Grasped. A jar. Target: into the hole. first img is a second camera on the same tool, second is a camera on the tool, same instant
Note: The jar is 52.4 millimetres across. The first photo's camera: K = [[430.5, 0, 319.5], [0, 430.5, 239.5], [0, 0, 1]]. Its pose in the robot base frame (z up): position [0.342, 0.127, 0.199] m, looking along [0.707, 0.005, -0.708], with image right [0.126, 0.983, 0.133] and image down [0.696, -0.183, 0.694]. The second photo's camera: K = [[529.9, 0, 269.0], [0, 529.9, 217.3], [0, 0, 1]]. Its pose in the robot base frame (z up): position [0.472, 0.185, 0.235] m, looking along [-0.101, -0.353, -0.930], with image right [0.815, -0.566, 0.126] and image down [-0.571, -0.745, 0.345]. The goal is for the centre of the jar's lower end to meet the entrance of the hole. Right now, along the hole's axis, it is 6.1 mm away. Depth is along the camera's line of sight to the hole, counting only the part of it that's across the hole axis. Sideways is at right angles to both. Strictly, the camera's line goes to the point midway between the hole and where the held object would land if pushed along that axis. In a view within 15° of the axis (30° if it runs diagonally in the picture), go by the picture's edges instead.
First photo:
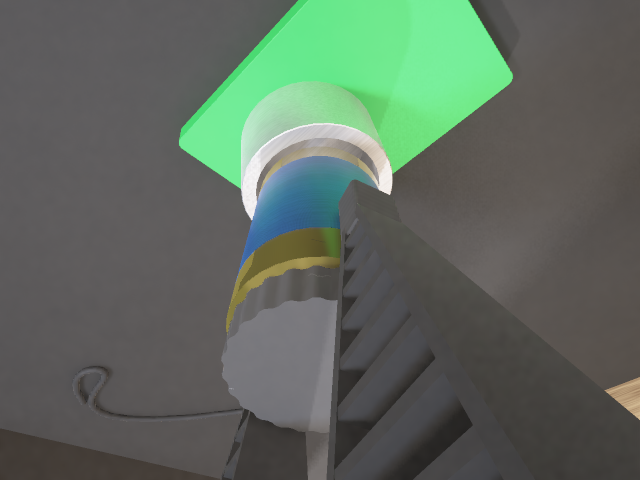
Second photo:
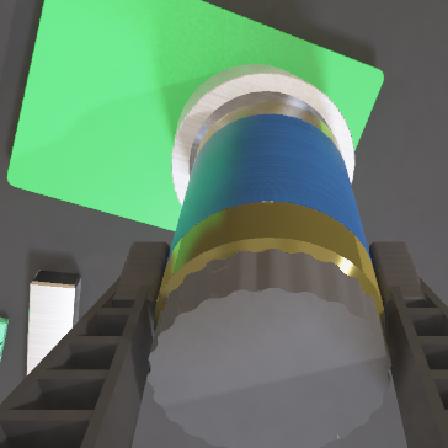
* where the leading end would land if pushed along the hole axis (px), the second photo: (267,167)
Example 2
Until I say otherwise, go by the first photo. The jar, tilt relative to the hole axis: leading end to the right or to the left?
right
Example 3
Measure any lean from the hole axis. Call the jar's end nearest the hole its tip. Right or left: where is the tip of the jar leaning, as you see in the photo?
right
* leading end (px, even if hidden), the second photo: (269,171)
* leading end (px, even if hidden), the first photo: (320,202)
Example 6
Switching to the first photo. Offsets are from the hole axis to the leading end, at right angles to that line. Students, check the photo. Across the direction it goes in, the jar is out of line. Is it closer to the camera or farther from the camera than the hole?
Farther
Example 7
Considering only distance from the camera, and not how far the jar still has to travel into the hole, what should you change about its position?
Move it closer to the camera
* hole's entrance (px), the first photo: (318,192)
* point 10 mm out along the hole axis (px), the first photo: (321,206)
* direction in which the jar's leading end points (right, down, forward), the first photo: [0.00, -0.54, 0.84]
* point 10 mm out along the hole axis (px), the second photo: (268,175)
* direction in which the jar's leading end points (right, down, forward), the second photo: [0.00, -0.54, 0.84]
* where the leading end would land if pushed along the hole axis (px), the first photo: (318,194)
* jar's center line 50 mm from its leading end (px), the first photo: (320,271)
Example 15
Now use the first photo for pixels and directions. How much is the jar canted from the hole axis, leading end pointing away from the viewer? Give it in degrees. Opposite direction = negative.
+13
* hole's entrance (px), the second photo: (265,168)
